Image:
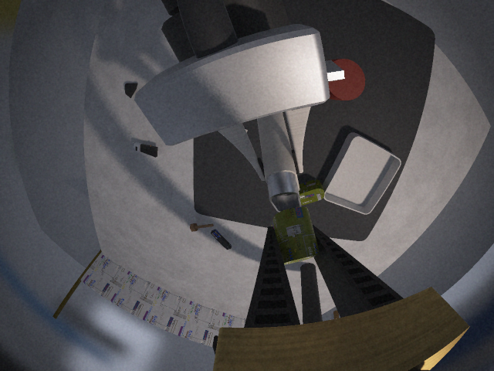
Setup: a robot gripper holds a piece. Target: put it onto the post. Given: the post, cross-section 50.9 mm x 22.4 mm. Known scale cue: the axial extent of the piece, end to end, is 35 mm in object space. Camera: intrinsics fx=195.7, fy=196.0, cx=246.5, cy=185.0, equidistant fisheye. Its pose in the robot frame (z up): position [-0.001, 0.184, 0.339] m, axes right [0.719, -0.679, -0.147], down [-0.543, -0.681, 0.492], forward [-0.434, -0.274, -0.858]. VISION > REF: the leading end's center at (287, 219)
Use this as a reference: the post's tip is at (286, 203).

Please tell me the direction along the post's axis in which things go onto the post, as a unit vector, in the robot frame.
[0.26, 0.55, -0.79]
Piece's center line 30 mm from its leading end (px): (295, 254)
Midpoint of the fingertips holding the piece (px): (290, 234)

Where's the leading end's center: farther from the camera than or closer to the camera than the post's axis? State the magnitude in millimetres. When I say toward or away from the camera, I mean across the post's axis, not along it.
Hard to tell from this view: probably between 2.0 mm farther and 14.0 mm farther. A closer look or another angle would help.
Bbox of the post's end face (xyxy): [269, 192, 301, 212]

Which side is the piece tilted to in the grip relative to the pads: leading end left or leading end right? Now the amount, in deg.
Left, 9 deg

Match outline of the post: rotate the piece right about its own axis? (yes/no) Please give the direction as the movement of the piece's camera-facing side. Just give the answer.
No

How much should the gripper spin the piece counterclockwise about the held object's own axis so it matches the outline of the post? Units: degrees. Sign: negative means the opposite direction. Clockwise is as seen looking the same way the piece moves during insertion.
17
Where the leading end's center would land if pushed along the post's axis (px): (285, 205)

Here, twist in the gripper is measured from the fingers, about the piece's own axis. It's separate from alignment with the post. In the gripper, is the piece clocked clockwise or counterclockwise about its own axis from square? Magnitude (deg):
0 deg

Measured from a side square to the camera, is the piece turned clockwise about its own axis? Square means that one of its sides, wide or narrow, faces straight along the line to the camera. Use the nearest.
Yes
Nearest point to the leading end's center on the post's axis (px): (288, 217)
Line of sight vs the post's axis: 72 deg

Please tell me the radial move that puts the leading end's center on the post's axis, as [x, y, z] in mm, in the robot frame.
[3.3, 2.8, 3.0]
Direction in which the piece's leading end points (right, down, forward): [-0.16, -0.88, 0.45]

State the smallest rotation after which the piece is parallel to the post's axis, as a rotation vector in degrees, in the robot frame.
[-1, -4, -3]

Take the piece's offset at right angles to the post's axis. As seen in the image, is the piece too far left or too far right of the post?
Too far left
